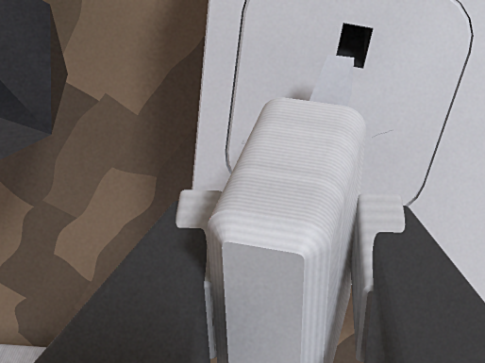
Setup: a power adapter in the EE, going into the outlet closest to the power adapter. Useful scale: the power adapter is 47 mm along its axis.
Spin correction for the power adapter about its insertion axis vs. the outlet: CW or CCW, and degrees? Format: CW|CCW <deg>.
CW 8
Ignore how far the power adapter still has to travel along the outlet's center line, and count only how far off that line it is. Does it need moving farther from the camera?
No.
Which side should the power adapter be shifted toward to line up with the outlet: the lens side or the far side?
the lens side
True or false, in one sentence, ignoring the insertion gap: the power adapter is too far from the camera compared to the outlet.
True, it is too far from the camera.
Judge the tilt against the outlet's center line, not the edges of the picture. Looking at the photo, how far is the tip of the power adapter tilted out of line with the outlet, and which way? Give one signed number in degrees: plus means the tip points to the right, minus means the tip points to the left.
8°
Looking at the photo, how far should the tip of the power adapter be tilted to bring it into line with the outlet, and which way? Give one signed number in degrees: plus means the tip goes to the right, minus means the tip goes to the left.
-8°
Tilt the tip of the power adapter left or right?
Left
